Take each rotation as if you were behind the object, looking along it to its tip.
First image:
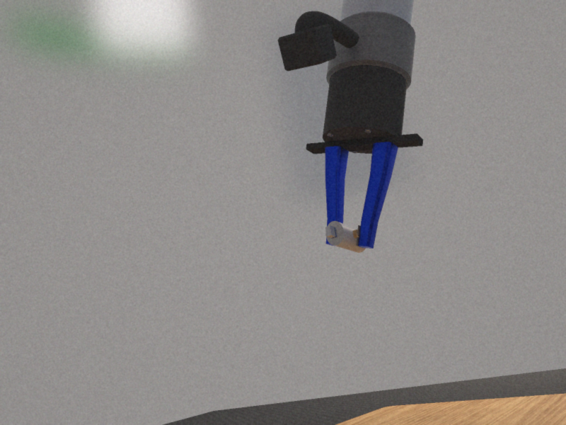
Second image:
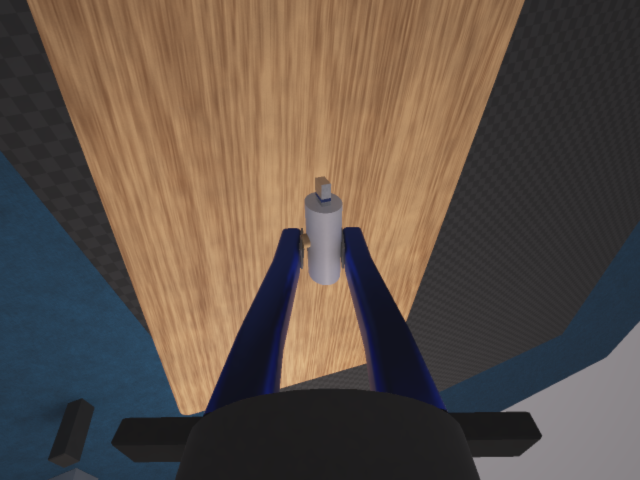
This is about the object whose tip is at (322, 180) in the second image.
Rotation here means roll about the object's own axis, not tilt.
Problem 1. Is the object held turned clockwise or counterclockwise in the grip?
clockwise

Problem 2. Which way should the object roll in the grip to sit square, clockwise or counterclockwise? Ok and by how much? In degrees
counterclockwise, 19°
